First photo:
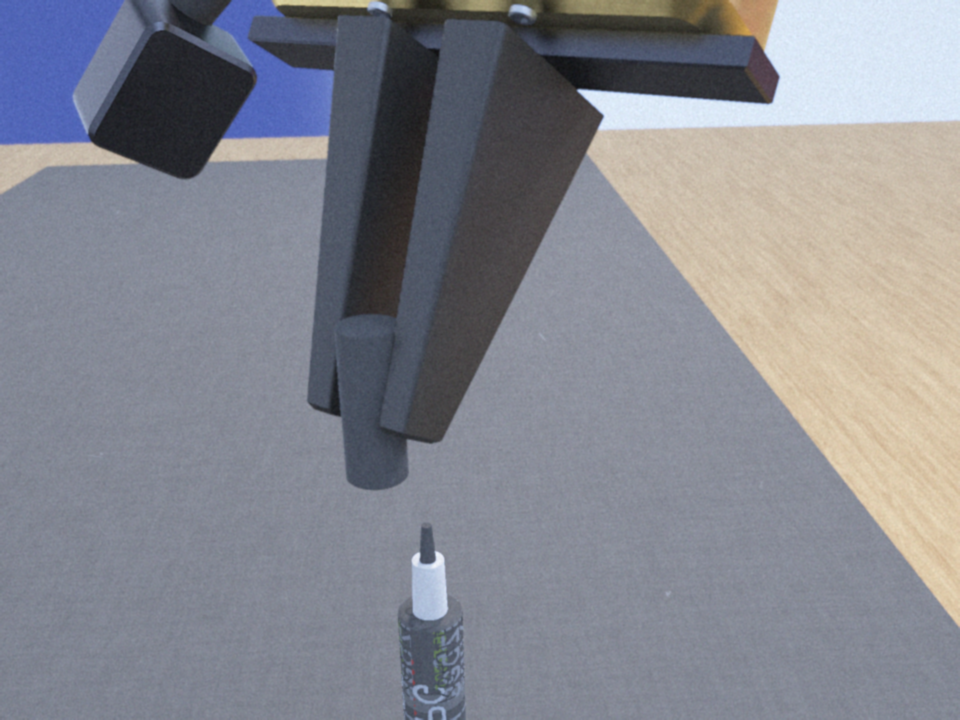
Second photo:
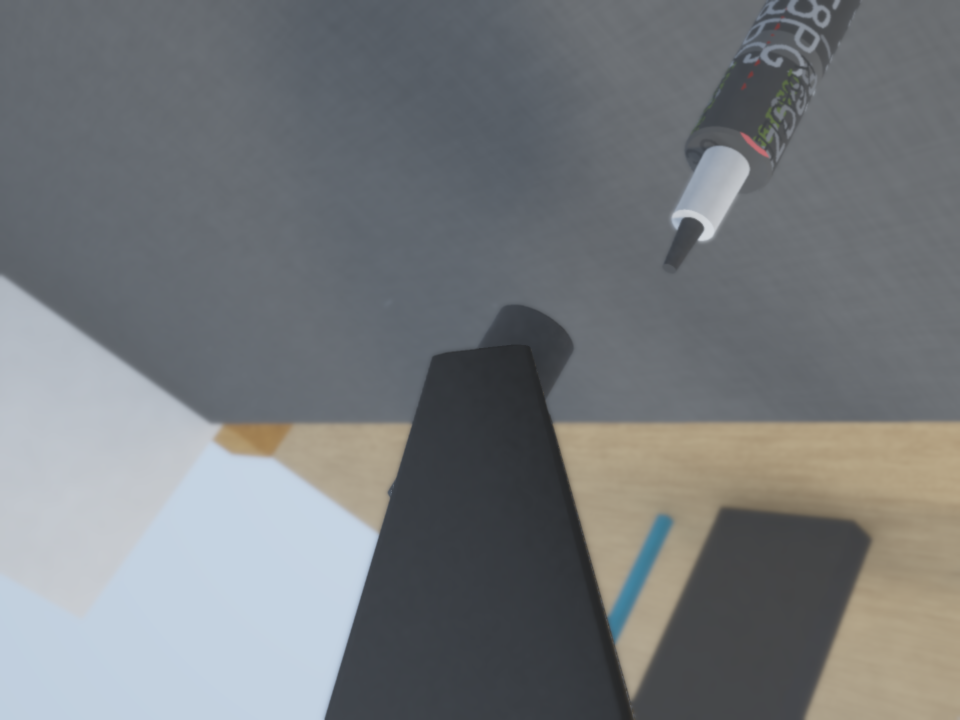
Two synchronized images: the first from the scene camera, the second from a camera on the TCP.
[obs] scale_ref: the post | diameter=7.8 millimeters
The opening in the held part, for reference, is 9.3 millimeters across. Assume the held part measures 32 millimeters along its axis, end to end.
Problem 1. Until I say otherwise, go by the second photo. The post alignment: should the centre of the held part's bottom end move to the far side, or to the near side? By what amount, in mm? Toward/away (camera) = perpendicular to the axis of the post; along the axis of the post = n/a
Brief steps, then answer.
The second photo: leading end at (537, 329), post at (669, 268)
The first photo: leading end at (377, 475), post at (426, 525)
Let g be the gap along the axis, d the offset away from the second photo's camera, and s the offset to the right in the second photo
s ≈ -12.7 mm
In the second photo it looks 16.8 mm out along the axis: 0.85 g + 0.53 d + 0.03 s = 16.8
In the first photo it looks 10.5 mm out along the axis: 0.85 g - 0.46 d + 0.26 s = 10.5
Solving: g = 18.1 mm, d = 3.4 mm
Answer: 3.4 mm to the near side
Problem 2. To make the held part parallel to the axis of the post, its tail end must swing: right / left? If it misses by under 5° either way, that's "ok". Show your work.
Leading end at (537, 329)
10 mm back along its center line: (505, 383)
If it were straight, that would be at (505, 383)
The difference has a component of 0.0 px left
At about 6.86 px/mm, that's 0.0 / 6.86 = 0.0 mm
Its tail end leans asin(0.0 / 10) = 0° that way
Answer: ok
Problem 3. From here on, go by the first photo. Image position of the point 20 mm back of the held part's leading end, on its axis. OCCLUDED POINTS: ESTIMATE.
(371, 385)
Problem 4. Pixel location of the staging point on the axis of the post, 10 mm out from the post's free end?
(424, 485)
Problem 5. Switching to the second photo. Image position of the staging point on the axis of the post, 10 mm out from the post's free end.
(641, 319)
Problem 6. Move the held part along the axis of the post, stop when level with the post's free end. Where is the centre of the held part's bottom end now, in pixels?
(590, 239)
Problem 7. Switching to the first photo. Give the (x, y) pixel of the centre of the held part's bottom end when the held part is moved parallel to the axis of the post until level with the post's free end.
(382, 551)
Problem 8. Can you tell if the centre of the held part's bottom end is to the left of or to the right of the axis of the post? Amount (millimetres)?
9.7 mm left
